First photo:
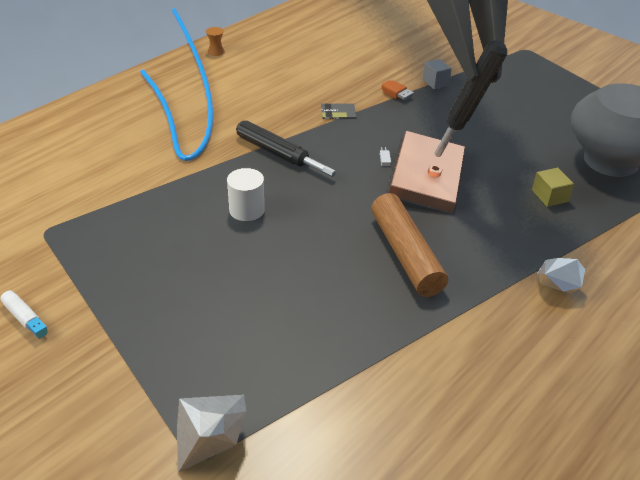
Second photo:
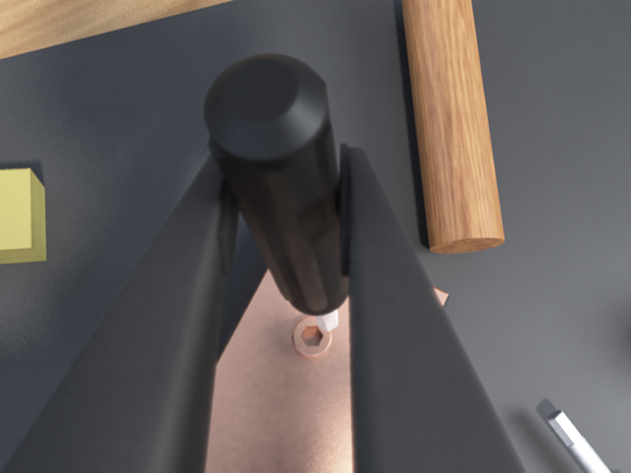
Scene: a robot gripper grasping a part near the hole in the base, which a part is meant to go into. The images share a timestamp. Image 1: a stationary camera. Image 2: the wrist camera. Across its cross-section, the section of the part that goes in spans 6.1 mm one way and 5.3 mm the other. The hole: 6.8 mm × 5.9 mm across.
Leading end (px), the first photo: (437,155)
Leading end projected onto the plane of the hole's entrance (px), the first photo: (432,169)
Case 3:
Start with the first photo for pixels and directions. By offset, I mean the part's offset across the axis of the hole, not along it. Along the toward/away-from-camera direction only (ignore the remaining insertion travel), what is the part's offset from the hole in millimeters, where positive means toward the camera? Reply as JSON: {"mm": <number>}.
{"mm": 4}
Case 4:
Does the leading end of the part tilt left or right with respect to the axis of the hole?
Left
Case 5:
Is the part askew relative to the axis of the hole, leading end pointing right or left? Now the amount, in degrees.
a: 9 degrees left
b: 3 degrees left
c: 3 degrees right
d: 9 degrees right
a
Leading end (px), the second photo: (328,320)
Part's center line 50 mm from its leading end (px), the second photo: (310,259)
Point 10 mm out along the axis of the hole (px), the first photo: (438,158)
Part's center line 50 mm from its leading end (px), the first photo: (464,107)
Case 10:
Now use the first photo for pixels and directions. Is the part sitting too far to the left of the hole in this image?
Yes
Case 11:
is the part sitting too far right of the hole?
no
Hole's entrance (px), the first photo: (435,168)
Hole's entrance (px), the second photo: (312,336)
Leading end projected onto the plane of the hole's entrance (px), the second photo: (324,329)
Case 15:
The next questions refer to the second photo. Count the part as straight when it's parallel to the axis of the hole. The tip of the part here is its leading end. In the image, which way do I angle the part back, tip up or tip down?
Tip up
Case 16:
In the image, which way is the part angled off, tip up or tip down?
Tip down
